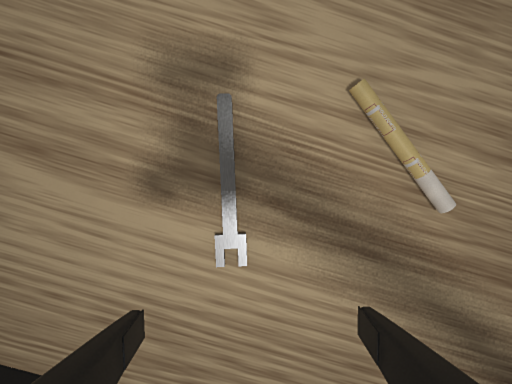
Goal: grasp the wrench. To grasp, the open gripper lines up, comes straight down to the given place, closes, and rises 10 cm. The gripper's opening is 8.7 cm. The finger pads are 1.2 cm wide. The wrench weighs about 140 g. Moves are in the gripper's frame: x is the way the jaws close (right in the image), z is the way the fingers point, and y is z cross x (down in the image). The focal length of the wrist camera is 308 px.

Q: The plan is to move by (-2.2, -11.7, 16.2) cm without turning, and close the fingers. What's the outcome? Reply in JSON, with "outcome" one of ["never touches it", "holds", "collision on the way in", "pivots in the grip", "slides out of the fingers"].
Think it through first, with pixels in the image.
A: Open fingertips: (176, 104) and (273, 103)
Their height above the table: 0.3 cm
Way in: clear.
The fingers overlap it by 0.5 cm from their tips.
Width at the pads: 1.2 cm
Once gripped, the pads press on it head-on.
Weight: about 140 g
Center of mass: (228, 189), 7.7 cm horizontally from the middle of where it's gripped
The pads can hold that.
Answer: {"outcome": "holds"}

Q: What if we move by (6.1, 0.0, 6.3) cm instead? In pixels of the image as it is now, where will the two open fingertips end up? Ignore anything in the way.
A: (279, 268) and (419, 266)
